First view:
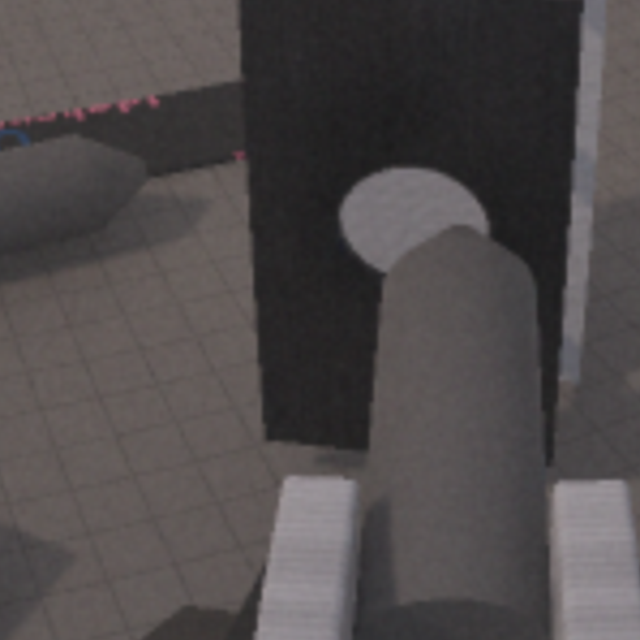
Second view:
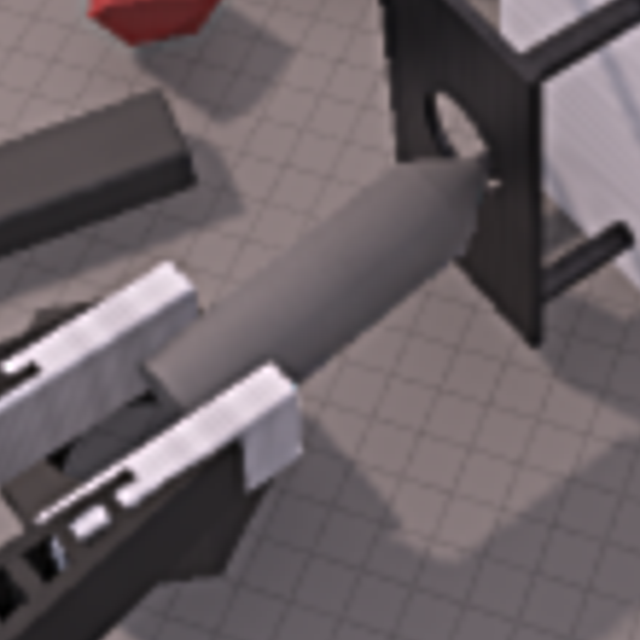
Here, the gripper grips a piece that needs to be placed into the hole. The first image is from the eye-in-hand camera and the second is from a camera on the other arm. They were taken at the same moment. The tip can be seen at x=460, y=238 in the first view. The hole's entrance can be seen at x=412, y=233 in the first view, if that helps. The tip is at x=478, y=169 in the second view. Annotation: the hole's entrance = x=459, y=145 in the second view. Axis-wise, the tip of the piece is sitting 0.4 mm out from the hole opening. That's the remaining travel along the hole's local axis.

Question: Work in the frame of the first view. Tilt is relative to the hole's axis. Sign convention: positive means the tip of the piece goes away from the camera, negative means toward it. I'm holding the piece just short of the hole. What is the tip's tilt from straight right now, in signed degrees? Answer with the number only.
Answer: -3
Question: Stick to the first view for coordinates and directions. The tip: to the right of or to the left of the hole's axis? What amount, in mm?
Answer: right, 5.2 mm
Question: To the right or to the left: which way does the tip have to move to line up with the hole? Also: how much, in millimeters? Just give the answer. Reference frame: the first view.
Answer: left, 5.2 mm
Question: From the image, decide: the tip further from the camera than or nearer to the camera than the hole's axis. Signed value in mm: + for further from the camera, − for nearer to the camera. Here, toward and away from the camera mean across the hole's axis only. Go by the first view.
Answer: -0.9
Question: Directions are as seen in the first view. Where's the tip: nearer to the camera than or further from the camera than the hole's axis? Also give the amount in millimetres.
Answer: nearer, 0.9 mm
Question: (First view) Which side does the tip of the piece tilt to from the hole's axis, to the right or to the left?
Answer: left
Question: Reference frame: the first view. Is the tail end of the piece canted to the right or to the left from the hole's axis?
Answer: right
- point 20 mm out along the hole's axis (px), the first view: x=385, y=348
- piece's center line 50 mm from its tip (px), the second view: x=204, y=387
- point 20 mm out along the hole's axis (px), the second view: x=344, y=214
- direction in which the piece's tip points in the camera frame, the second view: [0.74, -0.61, 0.29]
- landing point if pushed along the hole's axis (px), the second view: x=480, y=167
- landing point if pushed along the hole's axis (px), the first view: x=460, y=236
